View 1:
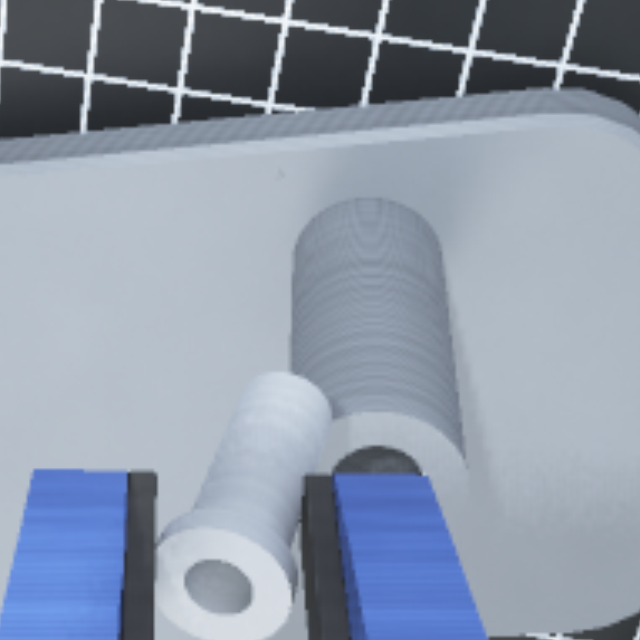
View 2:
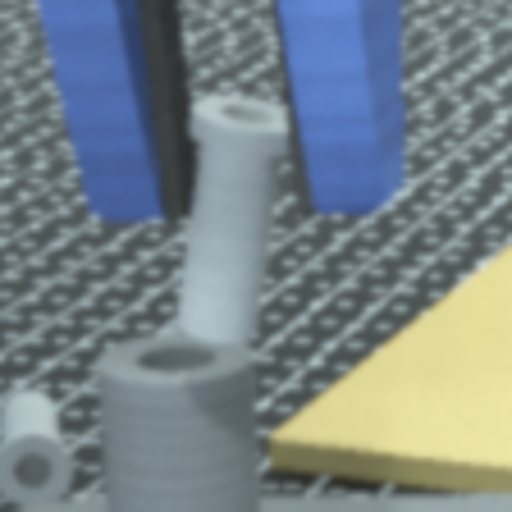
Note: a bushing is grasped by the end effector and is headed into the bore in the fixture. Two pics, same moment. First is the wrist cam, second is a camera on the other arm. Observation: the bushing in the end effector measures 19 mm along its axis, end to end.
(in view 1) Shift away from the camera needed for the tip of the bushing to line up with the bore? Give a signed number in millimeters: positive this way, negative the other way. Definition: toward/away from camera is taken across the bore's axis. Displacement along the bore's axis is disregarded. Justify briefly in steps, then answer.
View 1: tip at [284, 412], bore at [377, 484]
View 2: tip at [216, 327], bore at [175, 357]
Let g be the gap along the axis, d the offset away from view 1's camera, and s the offset to the right in view 1
s ≈ -6.8 mm
In view 1 it looks -5.3 mm out along the axis: 0.63 g + 0.78 d + 0.03 s = -5.3
In view 2 it looks 2.4 mm out along the axis: 0.95 g + 0.31 d + 0.08 s = 2.4
Solving: g = 7.1 mm, d = -12.3 mm
Answer: 12.3
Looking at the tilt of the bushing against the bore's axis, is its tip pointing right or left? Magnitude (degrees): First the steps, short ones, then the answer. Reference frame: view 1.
Tip at [284, 412]
10 mm back along its center line: [252, 497]
If it were straight, that would be at [282, 502]
The difference has a component of 29.4 px left
At about 15.08 px/mm, that's 29.4 / 15.08 = 1.9 mm
Its tail end leans asin(1.9 / 10) = 11° that way, so its tip points right
Answer: Right, 11 degrees
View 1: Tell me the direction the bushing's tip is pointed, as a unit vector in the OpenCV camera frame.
[0.26, -0.48, 0.84]
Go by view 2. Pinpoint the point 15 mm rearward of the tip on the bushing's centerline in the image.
[241, 161]
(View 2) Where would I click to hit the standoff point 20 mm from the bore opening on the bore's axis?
[163, 144]
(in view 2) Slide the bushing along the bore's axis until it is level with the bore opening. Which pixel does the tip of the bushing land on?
[220, 405]
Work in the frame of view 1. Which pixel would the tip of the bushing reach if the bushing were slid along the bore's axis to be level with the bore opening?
[286, 355]
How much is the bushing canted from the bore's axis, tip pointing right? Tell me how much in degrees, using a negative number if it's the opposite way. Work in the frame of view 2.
-11
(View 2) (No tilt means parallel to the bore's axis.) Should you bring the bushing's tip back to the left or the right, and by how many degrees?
The right, 11°
